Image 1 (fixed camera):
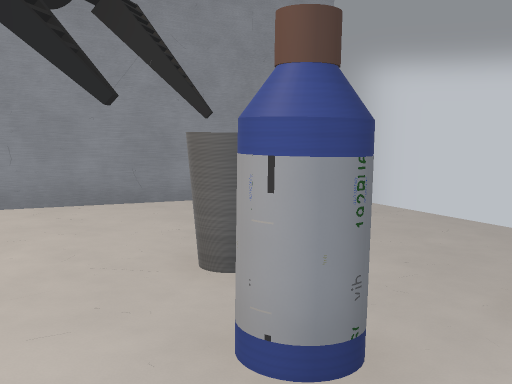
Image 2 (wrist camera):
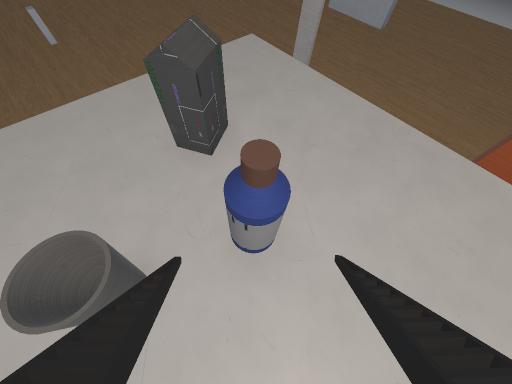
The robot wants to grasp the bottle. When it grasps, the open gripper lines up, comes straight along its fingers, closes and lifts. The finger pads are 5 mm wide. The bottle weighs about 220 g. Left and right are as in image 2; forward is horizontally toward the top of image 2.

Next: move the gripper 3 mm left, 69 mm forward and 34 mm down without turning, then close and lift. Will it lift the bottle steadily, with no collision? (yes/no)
yes

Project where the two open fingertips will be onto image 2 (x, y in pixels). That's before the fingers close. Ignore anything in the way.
(199, 196) and (306, 197)
